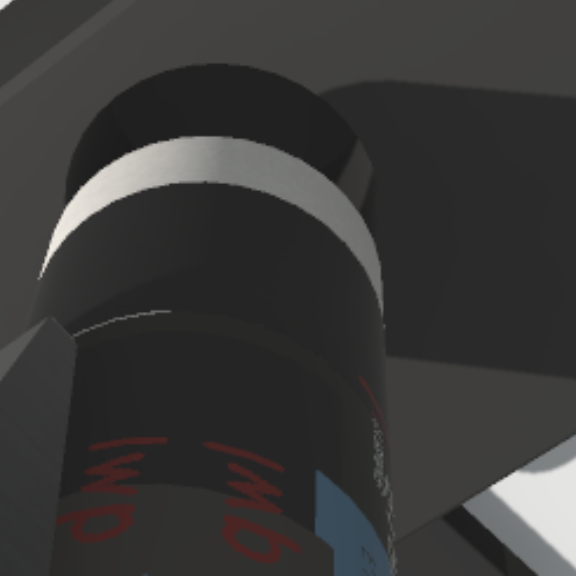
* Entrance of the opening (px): (220, 207)
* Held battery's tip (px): (213, 285)
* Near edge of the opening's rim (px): (239, 65)
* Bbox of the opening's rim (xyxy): [65, 63, 378, 341]
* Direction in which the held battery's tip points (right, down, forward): [0.06, -0.38, 0.92]
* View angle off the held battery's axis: 32°
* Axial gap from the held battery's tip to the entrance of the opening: 16.2 mm
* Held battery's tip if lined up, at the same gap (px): (210, 287)
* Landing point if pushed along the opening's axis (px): (223, 205)
